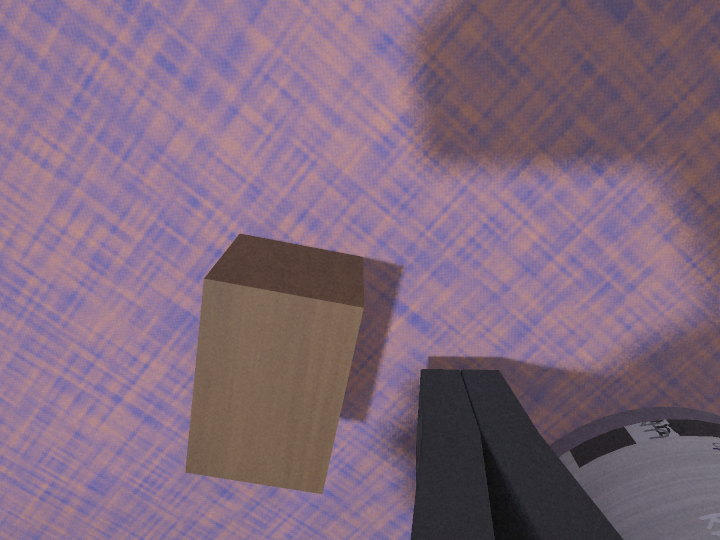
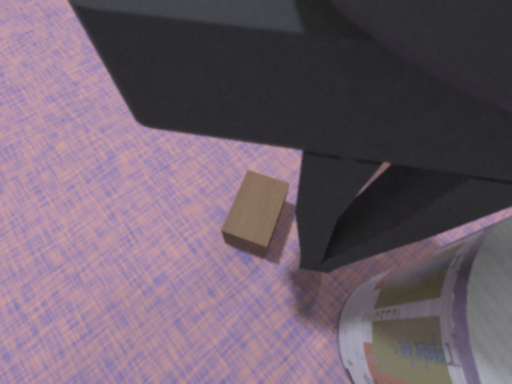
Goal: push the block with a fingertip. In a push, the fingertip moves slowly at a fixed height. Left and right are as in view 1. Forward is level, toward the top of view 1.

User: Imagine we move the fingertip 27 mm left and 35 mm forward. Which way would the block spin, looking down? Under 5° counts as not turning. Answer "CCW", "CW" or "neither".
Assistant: CCW

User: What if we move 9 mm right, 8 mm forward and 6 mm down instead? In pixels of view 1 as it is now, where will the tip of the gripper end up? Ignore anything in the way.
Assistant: [491, 365]

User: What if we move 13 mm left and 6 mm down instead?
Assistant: [397, 394]

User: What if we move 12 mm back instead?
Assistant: [453, 450]

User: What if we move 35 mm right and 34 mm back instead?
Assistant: [587, 521]
